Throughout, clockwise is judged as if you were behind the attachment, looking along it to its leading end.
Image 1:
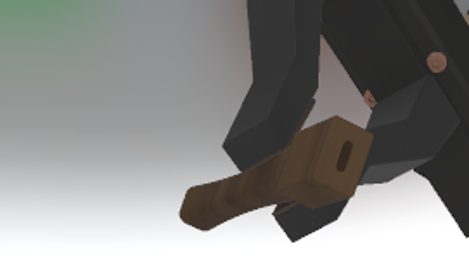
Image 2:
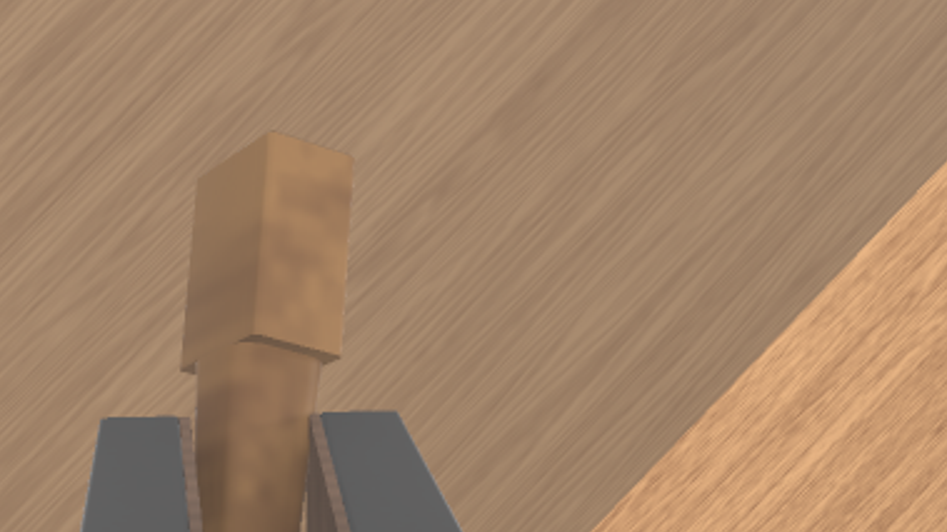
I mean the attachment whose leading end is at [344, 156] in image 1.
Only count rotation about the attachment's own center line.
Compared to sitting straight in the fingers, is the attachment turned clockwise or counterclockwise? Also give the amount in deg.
clockwise, 28°

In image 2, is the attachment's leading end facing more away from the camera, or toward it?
away
